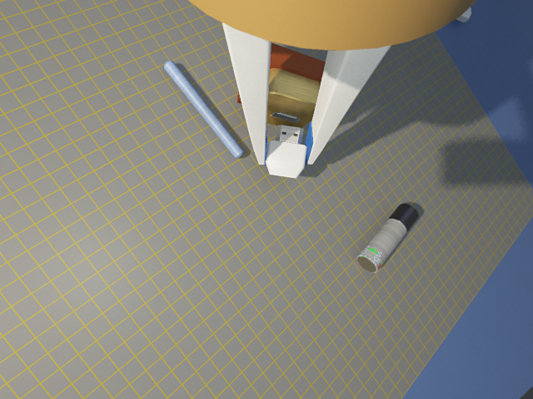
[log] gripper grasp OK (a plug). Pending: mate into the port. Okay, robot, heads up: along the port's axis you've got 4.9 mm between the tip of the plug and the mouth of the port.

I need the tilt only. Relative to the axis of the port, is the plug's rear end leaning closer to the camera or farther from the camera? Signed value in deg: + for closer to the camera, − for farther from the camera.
-15
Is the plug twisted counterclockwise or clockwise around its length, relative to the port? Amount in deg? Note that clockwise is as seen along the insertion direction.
21° counterclockwise
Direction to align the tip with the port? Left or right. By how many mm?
2 mm left
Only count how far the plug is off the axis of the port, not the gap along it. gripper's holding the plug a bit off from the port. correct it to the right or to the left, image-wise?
to the left
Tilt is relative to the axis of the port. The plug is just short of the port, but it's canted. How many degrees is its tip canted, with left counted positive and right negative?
-5°
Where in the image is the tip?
[290, 126]
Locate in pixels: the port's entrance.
[286, 117]
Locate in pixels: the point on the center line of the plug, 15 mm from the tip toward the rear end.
[286, 154]
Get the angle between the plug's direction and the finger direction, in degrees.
113
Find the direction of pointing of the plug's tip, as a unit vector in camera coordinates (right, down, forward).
[0.15, -0.99, -0.03]
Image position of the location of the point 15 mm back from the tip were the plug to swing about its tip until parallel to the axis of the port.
[288, 153]
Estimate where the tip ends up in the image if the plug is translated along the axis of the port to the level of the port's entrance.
[291, 118]
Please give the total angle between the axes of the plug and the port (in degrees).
15
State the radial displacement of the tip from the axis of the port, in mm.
3
